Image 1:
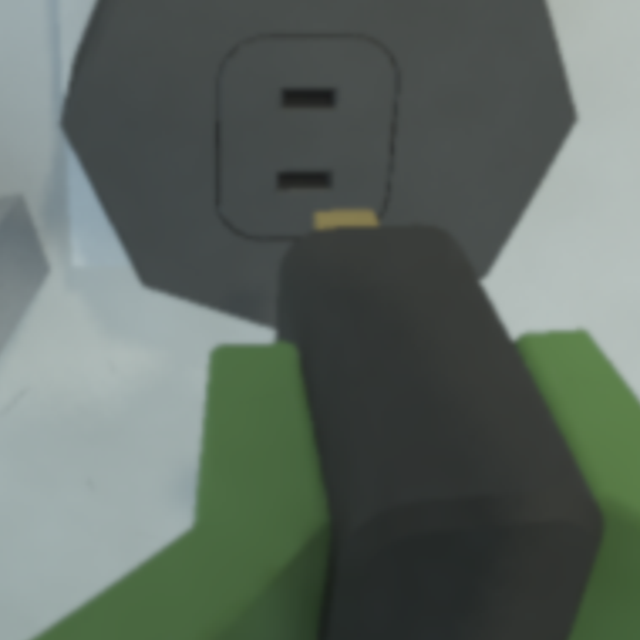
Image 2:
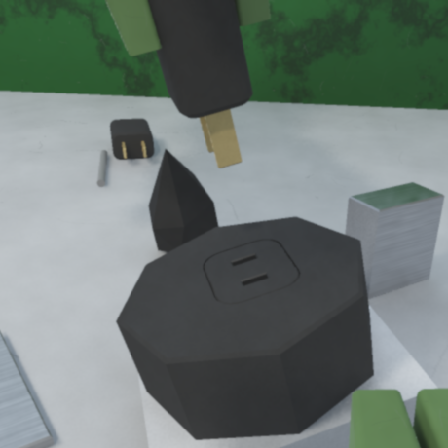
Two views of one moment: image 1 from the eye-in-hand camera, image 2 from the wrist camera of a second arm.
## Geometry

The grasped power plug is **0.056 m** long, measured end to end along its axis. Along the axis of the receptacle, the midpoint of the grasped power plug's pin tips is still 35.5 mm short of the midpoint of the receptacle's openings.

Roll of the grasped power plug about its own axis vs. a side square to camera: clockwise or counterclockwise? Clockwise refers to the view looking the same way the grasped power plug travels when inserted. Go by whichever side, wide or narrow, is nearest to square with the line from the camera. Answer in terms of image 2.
counterclockwise
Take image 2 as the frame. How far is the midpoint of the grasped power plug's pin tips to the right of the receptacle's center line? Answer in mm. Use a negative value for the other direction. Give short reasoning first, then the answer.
Tip at [224, 157], receptacle at [249, 269]
Gap along the axis ≈ 35.5 mm
Pushed straight in, it lands at [253, 268]
Its miss has a component of 3.8 px right
Scale that way ≈ 3.34 px/mm
Offset = 3.8 / 3.34 = 1.1 mm
=> 1.1
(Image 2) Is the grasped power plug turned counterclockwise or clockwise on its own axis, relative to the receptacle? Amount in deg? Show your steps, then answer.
Across its tip, its midline runs from [213, 160] to [235, 153]
Matched to the receptacle, that would run from [213, 160] to [235, 153]
So it's rolled about 0°
=> 0 degrees
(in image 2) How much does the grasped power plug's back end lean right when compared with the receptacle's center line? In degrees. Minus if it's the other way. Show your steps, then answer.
Tip at [224, 157]
30 mm back along its center line: [195, 38]
If it were straight, that would be at [194, 37]
The difference has a component of 0.9 px right
At about 4.24 px/mm, that's 0.9 / 4.24 = 0.2 mm
Its back end leans asin(0.2 / 30) = 0° that way
=> 0
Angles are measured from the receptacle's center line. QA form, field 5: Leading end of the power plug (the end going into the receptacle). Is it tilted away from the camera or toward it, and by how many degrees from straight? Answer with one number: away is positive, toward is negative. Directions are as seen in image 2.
2°
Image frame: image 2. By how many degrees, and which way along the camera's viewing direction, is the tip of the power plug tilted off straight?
2° away from the camera
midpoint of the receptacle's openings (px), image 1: [306, 141]
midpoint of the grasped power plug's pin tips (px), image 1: [339, 266]
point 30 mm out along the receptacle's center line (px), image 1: [340, 246]
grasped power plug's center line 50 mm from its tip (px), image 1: [441, 597]
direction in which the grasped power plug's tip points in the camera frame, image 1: [-0.01, -0.40, 0.92]
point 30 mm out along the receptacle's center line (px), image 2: [225, 176]
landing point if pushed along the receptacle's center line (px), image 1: [299, 138]
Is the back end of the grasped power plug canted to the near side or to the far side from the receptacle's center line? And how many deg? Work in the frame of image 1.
near side, 2 degrees
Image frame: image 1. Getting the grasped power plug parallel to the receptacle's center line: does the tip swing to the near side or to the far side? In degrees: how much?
near side, 2 degrees
